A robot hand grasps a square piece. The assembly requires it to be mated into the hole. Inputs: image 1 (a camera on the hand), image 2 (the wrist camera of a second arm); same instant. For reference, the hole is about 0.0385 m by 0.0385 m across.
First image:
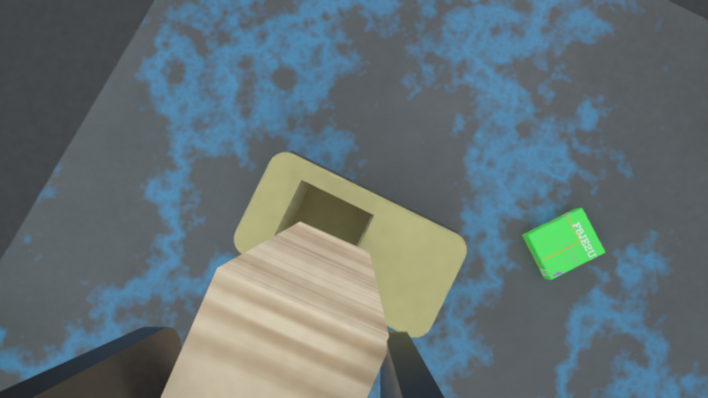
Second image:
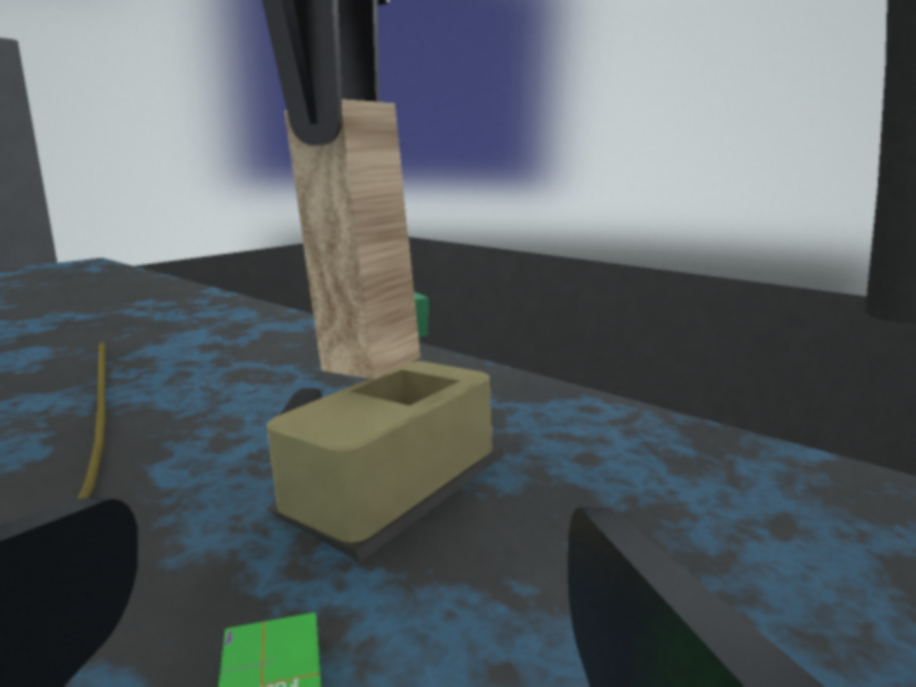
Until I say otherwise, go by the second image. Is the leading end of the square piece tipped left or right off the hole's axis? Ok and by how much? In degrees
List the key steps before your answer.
Leading end at [371, 363]
50 mm back along its center line: [359, 261]
If it were straight, that would be at [362, 261]
The difference has a component of 3.6 px left
At about 2.17 px/mm, that's 3.6 / 2.17 = 1.7 mm
Its back end leans asin(1.7 / 50) = 2° that way, so its leading end points right
Final answer: Right, 2°
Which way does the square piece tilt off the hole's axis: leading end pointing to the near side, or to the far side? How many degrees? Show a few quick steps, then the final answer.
If it were straight, the square piece would be seen about 73° from end-on
It's seen about 73° from end-on
Its back end leans 73 - 73 = 0°
Final answer: 0°
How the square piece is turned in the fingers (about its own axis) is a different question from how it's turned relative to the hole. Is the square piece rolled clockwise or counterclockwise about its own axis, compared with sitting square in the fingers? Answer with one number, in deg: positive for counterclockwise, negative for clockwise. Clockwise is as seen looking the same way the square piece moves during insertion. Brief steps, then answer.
Across its leading end, its midline runs from [346, 360] to [398, 367]
Square in the fingers, that would run from [339, 364] to [405, 363]
So it's rolled about 23° clockwise
Final answer: -23
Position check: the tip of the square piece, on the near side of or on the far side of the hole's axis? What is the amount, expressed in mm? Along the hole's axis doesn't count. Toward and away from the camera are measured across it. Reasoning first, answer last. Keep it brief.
Leading end at [371, 363], hole at [405, 386]
Gap along the axis ≈ 11.5 mm
Pushed straight in, it lands at [373, 386]
Its miss has a component of 2.7 px to the far side
Scale that way ≈ 0.67 px/mm
Offset = 2.7 / 0.67 = 4.0 mm
Final answer: Far side, 4.0 mm
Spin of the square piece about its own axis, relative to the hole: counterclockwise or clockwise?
Counterclockwise
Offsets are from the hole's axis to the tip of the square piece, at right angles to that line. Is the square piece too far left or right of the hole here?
left
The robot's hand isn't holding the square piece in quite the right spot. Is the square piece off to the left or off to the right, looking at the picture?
It's off to the left.
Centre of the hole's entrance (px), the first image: [320, 233]
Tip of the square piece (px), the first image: [319, 271]
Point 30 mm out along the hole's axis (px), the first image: [312, 239]
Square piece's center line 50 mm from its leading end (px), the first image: [307, 298]
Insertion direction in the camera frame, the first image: [0.02, 0.01, 1.00]
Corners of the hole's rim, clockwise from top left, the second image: [349, 391], [401, 369], [460, 380], [409, 405]
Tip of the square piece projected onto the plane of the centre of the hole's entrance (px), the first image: [321, 267]
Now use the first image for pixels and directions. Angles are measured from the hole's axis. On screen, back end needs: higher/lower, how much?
Higher, 2°
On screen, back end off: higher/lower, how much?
Lower, 2°
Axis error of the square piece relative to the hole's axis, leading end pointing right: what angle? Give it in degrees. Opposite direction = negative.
-1
